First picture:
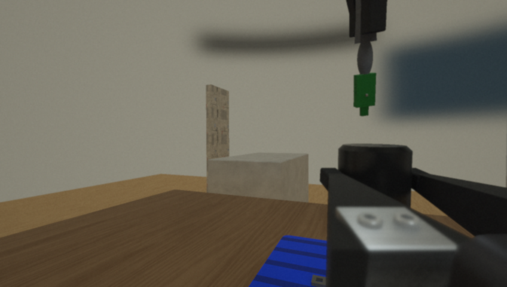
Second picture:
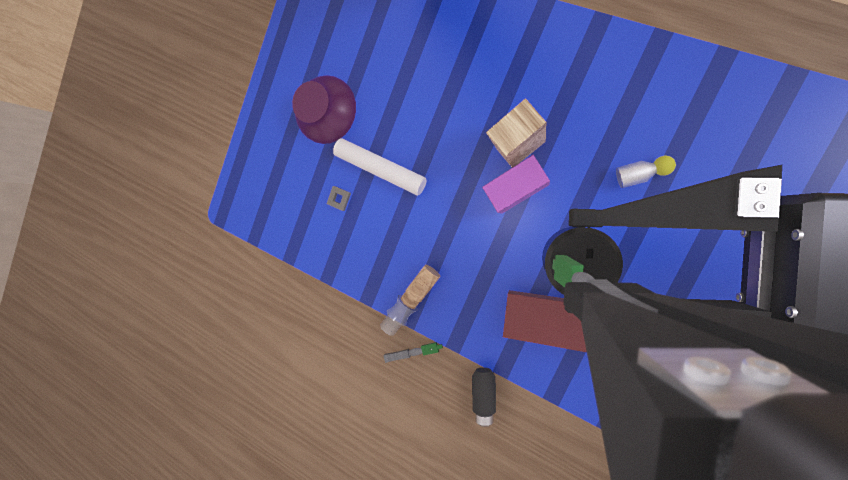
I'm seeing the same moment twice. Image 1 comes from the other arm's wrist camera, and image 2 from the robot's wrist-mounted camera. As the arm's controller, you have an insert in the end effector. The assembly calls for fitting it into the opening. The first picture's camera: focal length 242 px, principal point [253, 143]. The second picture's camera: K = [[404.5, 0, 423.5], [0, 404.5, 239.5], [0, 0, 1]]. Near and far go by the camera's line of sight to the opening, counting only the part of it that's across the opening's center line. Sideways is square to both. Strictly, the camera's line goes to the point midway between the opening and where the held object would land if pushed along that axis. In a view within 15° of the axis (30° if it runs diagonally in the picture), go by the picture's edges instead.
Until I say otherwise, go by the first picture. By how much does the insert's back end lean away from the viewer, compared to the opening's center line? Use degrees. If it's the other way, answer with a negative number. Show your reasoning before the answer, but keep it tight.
If it were straight, the insert would be seen about 93° from end-on
It's seen about 76° from end-on
Its back end leans 93 - 76 = 17° toward the viewer, so its tip points away from the viewer
Final answer: -17
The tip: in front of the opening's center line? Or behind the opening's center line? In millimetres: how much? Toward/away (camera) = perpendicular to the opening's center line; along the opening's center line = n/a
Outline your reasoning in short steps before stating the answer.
Tip at [363, 115], opening at [385, 145]
Gap along the axis ≈ 16.1 mm
Pushed straight in, it lands at [363, 143]
Its miss has a component of 1.2 px away from the viewer
Scale that way ≈ 0.1 px/mm
Offset = 1.2 / 0.1 = 12.0 mm
Final answer: 12.0 mm behind
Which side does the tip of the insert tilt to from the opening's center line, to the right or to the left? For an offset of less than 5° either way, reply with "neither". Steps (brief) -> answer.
Tip at [363, 115]
30 mm back along its center line: [365, 60]
If it were straight, that would be at [365, 62]
The difference has a component of 0.3 px to the right
At about 2.02 px/mm, that's 0.3 / 2.02 = 0.1 mm
Its back end leans asin(0.1 / 30) = 0° that way
Final answer: neither
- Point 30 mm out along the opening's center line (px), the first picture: [387, 85]
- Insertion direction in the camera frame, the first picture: [0.00, 1.00, 0.05]
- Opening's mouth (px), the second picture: [589, 253]
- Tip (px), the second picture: [555, 264]
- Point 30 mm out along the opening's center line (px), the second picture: [601, 259]
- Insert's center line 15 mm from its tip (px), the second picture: [568, 273]
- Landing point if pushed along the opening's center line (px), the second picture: [553, 260]
